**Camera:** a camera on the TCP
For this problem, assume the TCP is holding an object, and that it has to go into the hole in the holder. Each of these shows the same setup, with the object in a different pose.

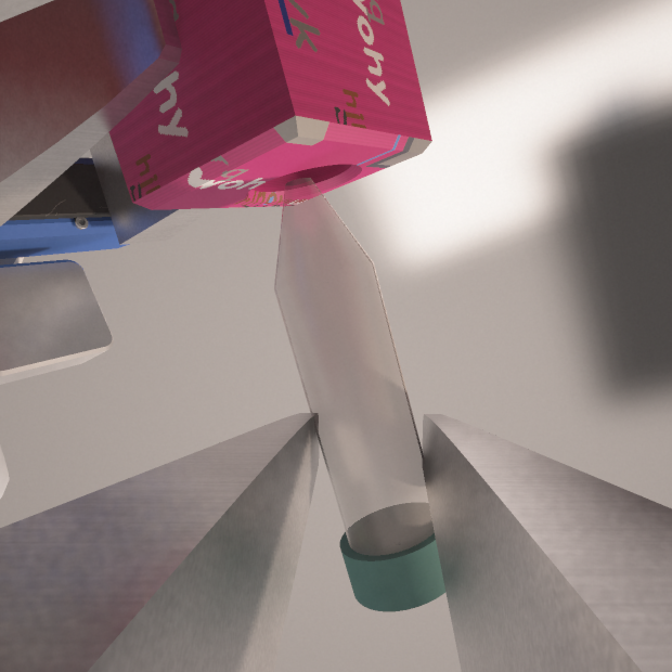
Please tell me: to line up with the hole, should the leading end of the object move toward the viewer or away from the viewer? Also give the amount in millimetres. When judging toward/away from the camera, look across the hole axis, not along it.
9.3 mm away
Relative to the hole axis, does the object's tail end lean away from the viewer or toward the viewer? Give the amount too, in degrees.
0.0°
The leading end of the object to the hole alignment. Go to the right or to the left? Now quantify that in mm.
1.3 mm right
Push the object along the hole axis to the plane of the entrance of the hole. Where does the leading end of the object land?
(296, 177)
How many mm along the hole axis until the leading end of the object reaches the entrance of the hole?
1.0 mm

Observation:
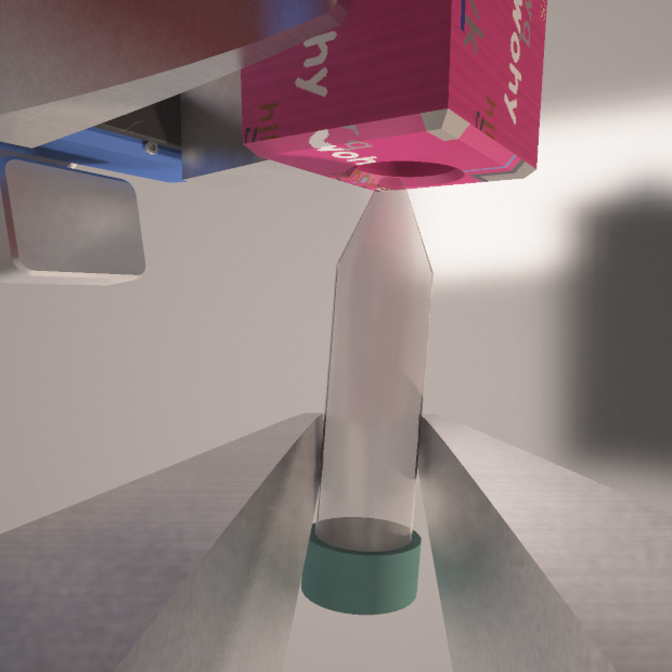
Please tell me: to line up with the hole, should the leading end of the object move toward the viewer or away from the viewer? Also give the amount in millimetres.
0.3 mm away
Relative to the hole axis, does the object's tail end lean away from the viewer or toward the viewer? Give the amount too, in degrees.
8.4° toward
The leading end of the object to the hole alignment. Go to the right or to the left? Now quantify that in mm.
3.1 mm right
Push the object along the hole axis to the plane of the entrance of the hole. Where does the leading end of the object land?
(392, 174)
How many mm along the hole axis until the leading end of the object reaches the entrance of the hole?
1.7 mm

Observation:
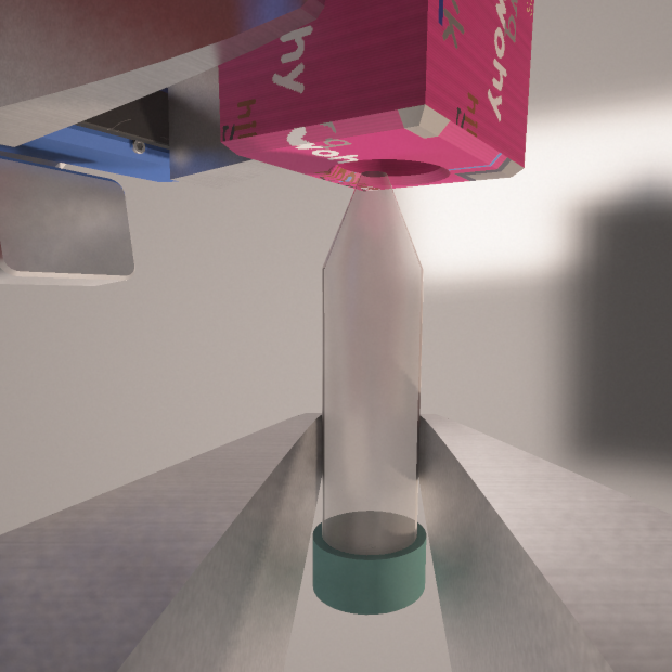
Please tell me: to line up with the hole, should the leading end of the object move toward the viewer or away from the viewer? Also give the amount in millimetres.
5.0 mm away
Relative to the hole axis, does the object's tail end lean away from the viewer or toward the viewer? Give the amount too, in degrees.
1.6° toward
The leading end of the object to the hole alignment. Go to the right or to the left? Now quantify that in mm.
3.6 mm right
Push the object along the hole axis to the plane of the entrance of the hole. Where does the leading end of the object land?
(374, 168)
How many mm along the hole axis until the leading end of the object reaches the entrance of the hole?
1.2 mm

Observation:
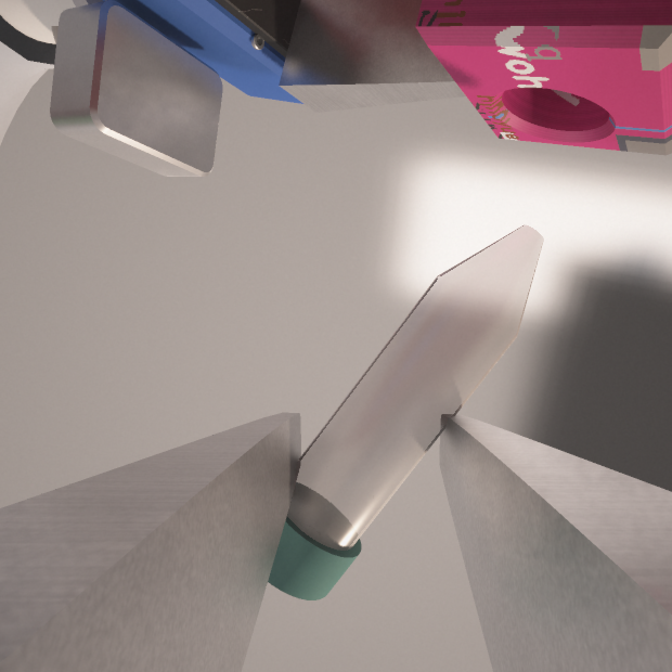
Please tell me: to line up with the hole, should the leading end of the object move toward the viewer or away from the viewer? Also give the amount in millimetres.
2.1 mm away
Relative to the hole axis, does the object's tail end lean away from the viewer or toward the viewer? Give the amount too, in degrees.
6.2° toward
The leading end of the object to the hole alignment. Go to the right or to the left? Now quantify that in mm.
3.9 mm left
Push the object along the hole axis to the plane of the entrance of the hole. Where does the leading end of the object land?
(569, 117)
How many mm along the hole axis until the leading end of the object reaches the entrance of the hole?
26.8 mm
